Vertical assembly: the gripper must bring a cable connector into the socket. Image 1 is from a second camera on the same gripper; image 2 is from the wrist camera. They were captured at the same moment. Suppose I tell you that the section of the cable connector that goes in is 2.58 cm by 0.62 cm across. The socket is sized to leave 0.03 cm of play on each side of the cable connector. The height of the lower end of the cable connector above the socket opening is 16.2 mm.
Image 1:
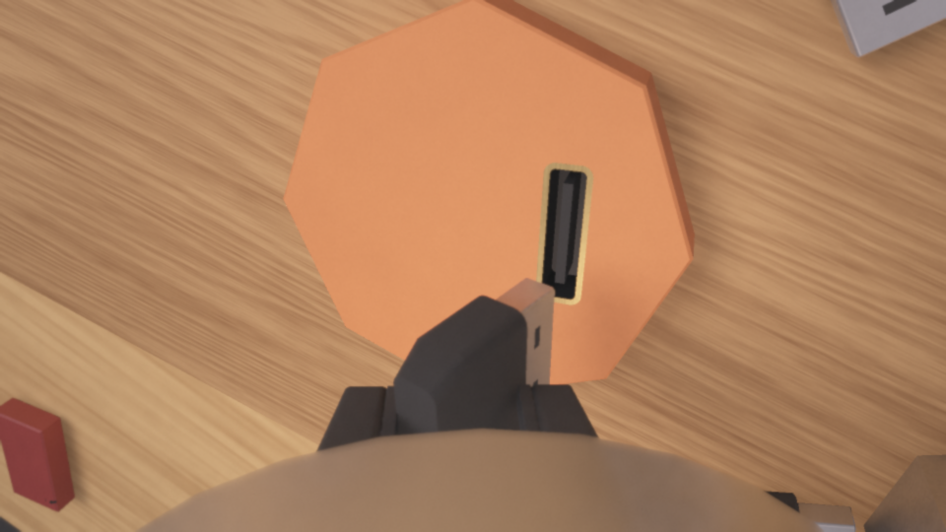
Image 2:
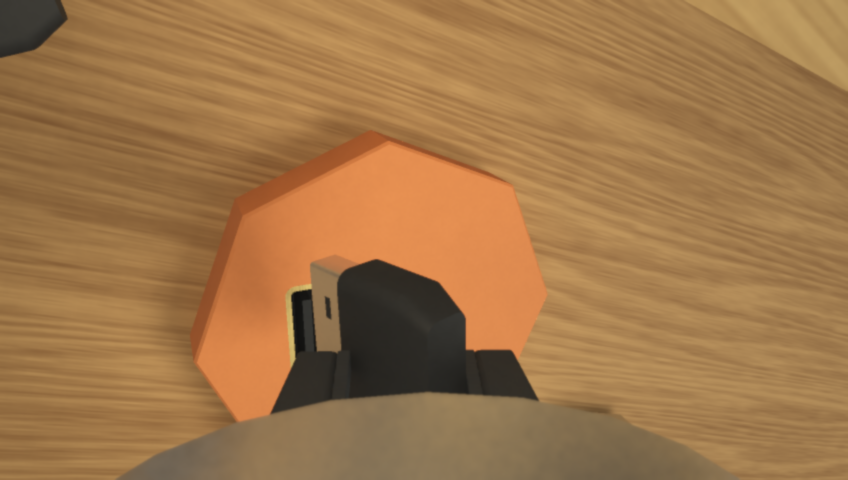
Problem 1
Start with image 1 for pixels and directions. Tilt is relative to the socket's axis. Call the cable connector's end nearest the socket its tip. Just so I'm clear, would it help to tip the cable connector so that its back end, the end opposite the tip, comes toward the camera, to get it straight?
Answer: Yes

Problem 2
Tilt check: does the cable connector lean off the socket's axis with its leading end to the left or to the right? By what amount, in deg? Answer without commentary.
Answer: 19 deg right

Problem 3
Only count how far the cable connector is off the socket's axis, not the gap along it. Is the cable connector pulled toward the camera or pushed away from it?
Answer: pushed
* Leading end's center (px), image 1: (537, 343)
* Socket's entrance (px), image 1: (562, 237)
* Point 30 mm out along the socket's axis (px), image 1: (524, 316)
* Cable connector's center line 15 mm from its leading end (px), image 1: (485, 387)
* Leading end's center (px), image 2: (328, 322)
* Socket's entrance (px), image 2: (310, 344)
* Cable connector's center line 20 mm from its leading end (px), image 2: (400, 360)
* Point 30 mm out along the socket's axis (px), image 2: (349, 428)
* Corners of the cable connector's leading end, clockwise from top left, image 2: (308, 262), (336, 253), (345, 376), (319, 389)
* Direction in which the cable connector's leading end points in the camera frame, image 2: [-0.69, -0.22, 0.69]
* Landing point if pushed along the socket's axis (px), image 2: (308, 286)
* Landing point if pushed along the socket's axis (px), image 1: (555, 299)

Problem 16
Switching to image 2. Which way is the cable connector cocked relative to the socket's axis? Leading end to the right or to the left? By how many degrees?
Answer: 21 deg left

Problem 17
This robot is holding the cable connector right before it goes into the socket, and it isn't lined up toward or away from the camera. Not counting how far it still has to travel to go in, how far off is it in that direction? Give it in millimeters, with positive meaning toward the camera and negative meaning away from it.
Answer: +13 mm

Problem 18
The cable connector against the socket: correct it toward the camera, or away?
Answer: away
